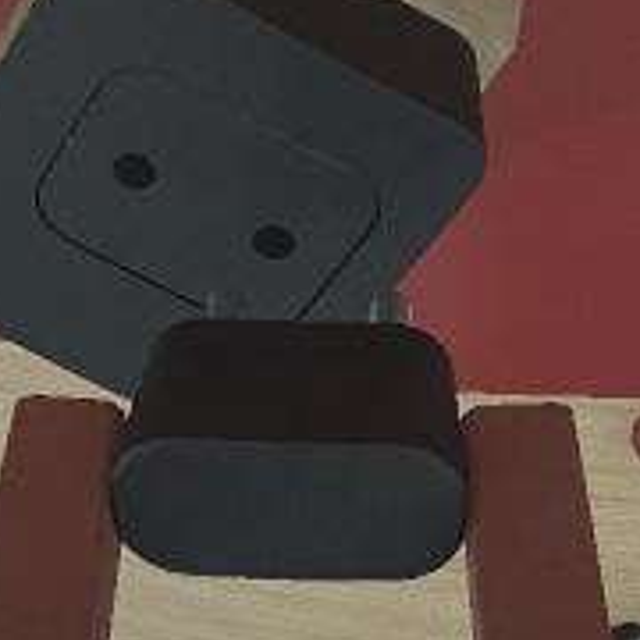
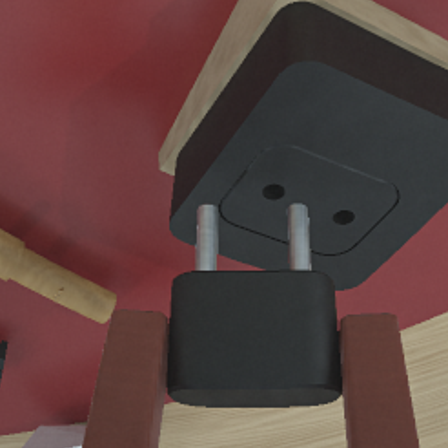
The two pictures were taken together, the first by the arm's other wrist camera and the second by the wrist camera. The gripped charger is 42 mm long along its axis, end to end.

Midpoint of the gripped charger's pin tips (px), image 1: (309, 302)
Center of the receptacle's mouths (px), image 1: (204, 208)
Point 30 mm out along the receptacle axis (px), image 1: (166, 379)
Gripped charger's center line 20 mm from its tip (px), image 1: (299, 391)
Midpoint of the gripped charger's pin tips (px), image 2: (252, 207)
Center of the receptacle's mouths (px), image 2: (309, 205)
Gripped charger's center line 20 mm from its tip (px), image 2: (253, 292)
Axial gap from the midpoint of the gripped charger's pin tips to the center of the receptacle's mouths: 0.7 cm
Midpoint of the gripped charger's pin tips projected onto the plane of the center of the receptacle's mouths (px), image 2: (252, 183)
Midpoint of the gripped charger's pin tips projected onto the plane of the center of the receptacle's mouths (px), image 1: (313, 263)
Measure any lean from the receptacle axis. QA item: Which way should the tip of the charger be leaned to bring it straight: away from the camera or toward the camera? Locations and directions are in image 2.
The tip should be leaned 12° away from the camera.
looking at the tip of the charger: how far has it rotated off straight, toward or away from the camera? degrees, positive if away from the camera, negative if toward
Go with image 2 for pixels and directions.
-12°
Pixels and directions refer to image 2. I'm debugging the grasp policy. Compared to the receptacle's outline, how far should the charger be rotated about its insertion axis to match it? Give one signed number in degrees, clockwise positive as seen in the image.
31°
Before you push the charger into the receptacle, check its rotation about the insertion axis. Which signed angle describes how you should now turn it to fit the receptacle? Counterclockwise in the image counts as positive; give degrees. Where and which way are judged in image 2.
-31°
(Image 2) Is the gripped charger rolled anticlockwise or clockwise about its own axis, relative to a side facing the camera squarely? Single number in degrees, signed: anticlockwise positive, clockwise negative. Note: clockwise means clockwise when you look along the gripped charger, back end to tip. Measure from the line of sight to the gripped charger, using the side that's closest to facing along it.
2
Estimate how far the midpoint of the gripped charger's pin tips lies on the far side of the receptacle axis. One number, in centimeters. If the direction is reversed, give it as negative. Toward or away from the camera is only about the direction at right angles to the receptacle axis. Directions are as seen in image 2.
-0.8
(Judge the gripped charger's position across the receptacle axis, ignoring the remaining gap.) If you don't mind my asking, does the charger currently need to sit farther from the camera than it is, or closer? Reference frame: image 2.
farther
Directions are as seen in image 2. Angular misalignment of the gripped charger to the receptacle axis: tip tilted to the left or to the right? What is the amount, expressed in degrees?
1° right
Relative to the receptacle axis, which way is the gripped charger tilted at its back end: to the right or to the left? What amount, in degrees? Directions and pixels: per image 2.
1° left
